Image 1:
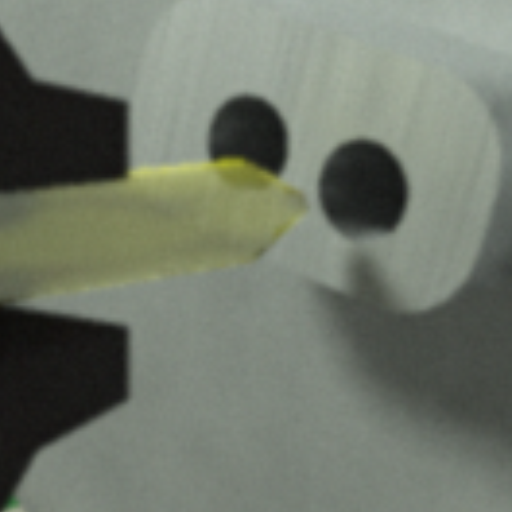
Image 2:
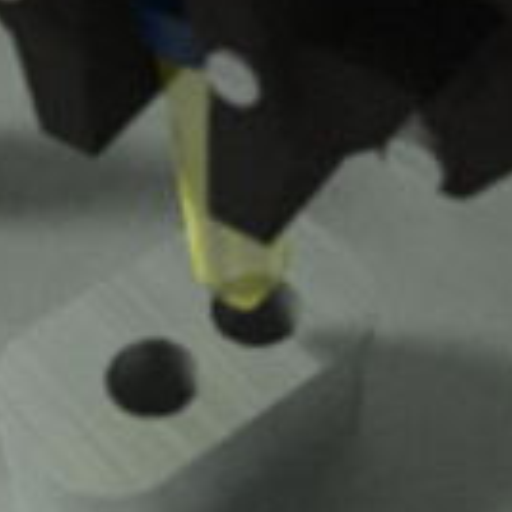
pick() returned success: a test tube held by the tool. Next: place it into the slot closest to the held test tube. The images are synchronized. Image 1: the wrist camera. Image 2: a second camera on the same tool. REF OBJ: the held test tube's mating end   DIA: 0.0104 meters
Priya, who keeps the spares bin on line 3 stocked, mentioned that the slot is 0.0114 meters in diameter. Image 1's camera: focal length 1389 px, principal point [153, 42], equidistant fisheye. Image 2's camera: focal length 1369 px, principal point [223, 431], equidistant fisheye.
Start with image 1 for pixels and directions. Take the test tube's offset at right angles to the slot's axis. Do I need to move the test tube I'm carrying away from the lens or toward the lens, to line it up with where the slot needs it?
I need to move it toward the lens.
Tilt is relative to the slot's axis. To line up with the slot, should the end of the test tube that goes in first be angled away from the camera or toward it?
away
